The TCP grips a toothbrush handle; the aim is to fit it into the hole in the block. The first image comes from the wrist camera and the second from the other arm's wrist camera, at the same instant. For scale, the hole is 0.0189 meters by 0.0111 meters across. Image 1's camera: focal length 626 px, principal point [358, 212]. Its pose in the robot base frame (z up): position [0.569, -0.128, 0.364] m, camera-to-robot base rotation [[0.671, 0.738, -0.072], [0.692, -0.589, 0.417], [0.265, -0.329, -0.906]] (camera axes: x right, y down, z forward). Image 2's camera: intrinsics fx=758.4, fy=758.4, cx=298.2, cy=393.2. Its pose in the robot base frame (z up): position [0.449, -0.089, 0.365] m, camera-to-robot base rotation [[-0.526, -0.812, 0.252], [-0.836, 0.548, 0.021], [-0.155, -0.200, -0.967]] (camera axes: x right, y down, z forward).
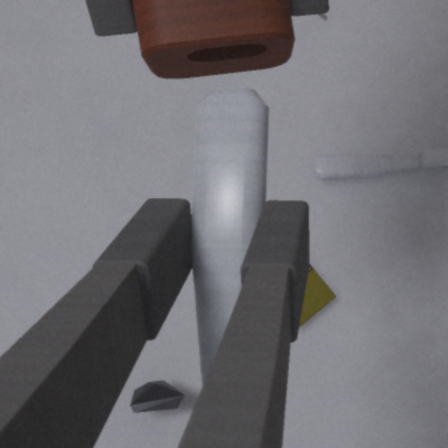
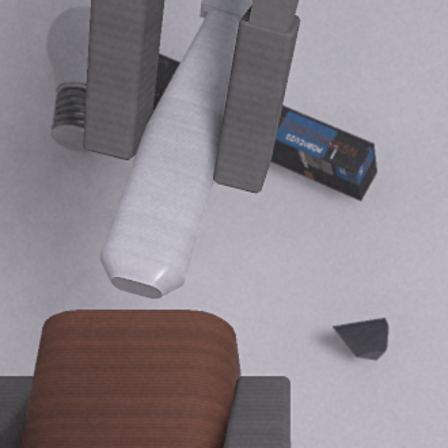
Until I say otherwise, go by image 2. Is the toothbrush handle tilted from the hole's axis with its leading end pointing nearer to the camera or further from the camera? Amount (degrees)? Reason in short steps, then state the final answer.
Leading end at [136, 288]
50 mm back along its center line: [200, 91]
If it were straight, that would be at [159, 103]
The difference has a component of 24.1 px nearer to the camera
At about 3.66 px/mm, that's 24.1 / 3.66 = 6.6 mm
Its back end leans asin(6.6 / 50) = 8° that way, so its leading end points further from the camera
=> 8 deg further
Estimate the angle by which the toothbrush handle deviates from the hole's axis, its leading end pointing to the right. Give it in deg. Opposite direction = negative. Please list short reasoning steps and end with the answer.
Leading end at [136, 288]
50 mm back along its center line: [200, 91]
If it were straight, that would be at [159, 103]
The difference has a component of 38.5 px to the right
At about 4.69 px/mm, that's 38.5 / 4.69 = 8.2 mm
Its back end leans asin(8.2 / 50) = 9° that way, so its leading end points to the left
=> -9
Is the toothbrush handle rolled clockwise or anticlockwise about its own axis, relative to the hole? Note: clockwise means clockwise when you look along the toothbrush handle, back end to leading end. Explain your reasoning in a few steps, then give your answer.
Across its leading end, its midline runs from [110, 281] to [162, 295]
Matched to the hole, that would run from [111, 283] to [161, 292]
So it's rolled about 12° anticlockwise
=> Anticlockwise
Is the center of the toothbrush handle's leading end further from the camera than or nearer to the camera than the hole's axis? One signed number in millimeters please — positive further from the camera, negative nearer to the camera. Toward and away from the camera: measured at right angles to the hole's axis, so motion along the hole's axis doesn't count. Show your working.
Image 2: leading end at [136, 288], hole at [134, 336]
Image 1: leading end at [234, 90], hole at [227, 53]
Let g be the gap along the axis, d the offset away from image 2's camera, and s the offset to the right in image 2
s ≈ -0.6 mm
In image 2 it looks 9.2 mm out along the axis: 0.85 g - 0.52 d = 9.2
In image 1 it looks 8.5 mm out along the axis: 0.96 g + 0.27 d + 0.07 s = 8.5
Solving: g = 9.5 mm, d = -2.2 mm
=> -2.2
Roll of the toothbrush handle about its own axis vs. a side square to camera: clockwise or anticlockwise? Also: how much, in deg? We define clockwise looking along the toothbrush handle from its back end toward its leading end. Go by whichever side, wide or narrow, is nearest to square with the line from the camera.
8 deg clockwise
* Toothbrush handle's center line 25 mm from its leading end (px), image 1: [229, 197]
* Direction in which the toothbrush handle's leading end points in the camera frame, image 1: [0.02, -0.99, 0.12]
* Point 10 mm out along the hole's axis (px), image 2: [139, 293]
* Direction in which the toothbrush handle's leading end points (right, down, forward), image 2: [-0.19, 0.90, -0.39]
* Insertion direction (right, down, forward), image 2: [0.00, 0.88, -0.47]
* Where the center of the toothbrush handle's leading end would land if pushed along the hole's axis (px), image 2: [131, 330]
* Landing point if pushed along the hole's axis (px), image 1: [227, 50]
